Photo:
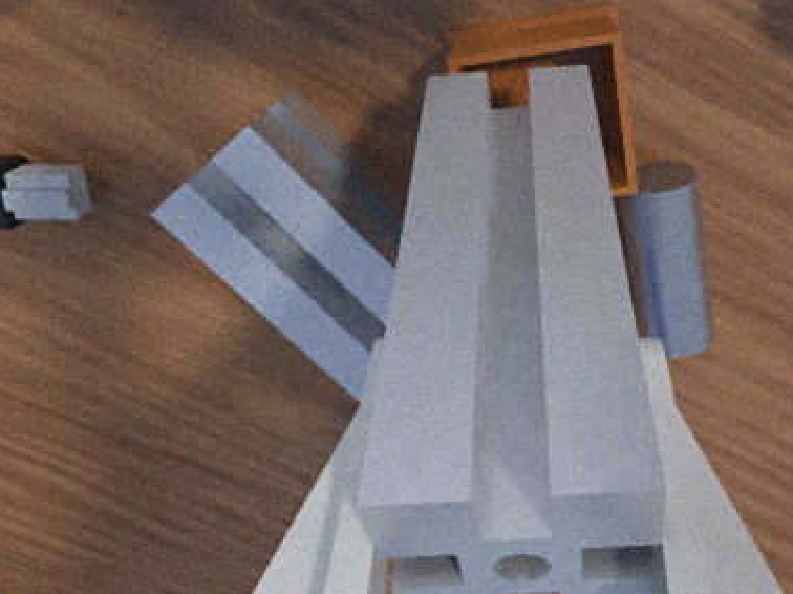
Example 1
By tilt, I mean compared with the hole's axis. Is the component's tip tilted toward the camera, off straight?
Yes.
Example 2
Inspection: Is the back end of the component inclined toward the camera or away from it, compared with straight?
The back end is inclined 17° away from the camera.
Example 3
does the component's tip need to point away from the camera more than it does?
yes
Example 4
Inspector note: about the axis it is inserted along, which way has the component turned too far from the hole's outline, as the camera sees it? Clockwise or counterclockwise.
clockwise
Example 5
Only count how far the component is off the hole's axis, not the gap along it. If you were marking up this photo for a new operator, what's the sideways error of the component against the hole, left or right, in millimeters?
Left, 7 mm
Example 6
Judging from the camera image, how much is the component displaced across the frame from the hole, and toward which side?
7 mm toward the left
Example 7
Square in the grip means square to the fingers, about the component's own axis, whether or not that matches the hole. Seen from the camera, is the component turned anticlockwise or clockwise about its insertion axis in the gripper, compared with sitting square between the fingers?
Anticlockwise
